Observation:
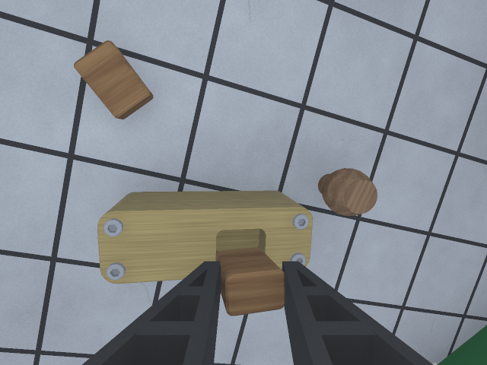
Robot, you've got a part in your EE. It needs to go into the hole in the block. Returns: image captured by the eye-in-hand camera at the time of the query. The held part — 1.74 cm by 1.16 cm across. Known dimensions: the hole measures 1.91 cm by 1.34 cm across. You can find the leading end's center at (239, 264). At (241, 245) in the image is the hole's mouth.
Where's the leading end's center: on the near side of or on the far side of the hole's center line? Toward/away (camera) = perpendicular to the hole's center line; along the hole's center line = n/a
Far side
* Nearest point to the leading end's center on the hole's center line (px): (243, 250)
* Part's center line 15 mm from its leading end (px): (249, 280)

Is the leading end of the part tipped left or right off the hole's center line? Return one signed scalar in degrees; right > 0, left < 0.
-5

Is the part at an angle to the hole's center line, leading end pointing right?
No

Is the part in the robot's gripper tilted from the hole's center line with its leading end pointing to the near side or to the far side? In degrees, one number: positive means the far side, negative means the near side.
7

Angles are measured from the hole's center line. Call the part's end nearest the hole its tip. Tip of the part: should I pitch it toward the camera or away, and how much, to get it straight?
Toward, 7°
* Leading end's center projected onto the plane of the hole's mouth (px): (237, 258)

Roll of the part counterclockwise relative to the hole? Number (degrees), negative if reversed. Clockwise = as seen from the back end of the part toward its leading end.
2
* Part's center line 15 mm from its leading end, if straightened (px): (247, 286)
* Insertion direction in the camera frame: [-0.18, -0.17, 0.97]
